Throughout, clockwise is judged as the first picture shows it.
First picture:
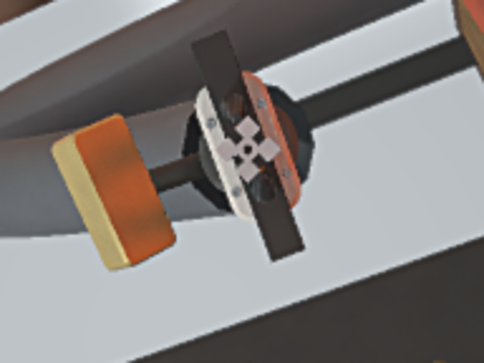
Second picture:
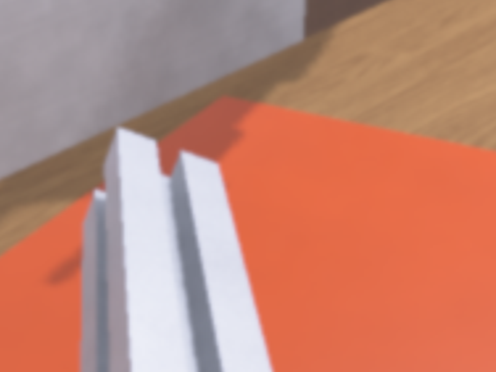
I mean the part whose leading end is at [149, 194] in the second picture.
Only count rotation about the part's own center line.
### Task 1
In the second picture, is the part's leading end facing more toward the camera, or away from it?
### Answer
Away
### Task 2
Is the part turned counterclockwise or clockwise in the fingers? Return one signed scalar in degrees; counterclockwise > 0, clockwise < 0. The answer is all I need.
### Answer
24.0
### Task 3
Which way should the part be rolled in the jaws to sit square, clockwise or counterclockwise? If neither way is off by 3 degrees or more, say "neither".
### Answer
Clockwise
